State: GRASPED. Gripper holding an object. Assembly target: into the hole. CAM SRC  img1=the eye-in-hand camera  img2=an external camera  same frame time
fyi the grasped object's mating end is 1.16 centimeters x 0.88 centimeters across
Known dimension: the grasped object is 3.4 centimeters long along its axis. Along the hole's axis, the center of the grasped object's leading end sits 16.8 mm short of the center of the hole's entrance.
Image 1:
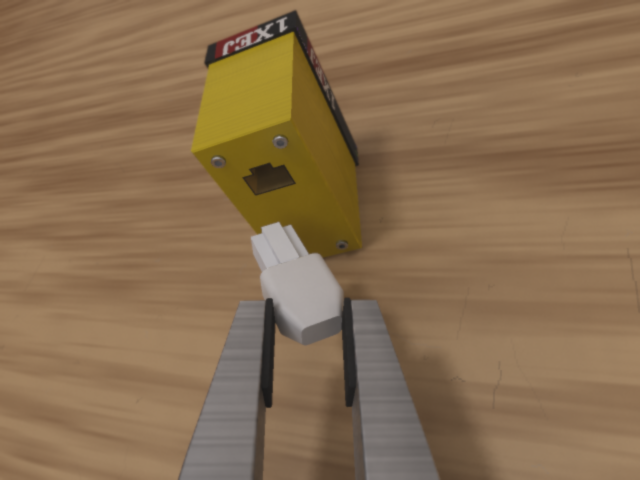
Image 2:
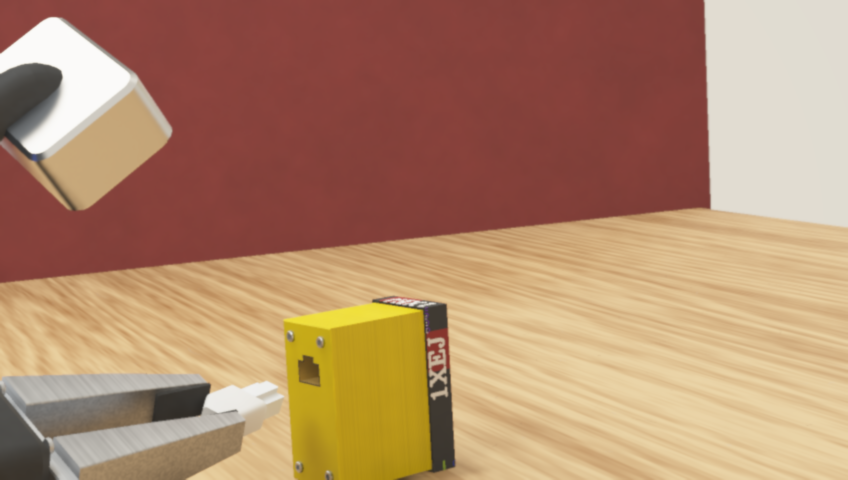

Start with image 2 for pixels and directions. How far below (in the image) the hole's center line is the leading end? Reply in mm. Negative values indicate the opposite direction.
5.5

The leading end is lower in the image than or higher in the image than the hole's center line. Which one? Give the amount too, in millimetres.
lower, 5.5 mm

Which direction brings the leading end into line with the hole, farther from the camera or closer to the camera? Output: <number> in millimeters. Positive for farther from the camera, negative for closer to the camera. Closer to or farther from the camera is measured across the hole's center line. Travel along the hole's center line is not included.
-2.8

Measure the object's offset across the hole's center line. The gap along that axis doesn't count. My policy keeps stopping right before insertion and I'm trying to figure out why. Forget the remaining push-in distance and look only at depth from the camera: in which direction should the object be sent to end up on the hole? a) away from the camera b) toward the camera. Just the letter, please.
b

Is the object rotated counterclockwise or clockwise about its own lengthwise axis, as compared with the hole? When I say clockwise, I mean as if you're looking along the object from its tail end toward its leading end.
clockwise

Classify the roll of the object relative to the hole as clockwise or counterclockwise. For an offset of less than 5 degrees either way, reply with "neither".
clockwise

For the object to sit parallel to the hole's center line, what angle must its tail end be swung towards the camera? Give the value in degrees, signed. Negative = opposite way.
-24

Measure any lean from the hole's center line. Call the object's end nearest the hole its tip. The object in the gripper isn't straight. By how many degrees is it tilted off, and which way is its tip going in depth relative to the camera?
24°, tip away from the camera

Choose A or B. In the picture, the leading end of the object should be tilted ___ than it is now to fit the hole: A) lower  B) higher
A

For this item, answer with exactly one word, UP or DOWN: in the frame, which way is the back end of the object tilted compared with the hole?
DOWN
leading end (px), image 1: (271, 239)
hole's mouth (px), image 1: (269, 180)
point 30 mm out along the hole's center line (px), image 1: (263, 265)
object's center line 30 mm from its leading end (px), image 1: (314, 317)
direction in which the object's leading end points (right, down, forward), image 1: [-0.40, -0.61, 0.69]
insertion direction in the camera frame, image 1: [-0.01, -0.78, 0.62]
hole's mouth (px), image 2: (309, 373)
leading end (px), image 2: (268, 397)
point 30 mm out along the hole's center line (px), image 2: (237, 388)
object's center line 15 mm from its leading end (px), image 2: (245, 407)
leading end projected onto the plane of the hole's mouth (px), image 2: (308, 389)
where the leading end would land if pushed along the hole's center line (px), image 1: (274, 194)
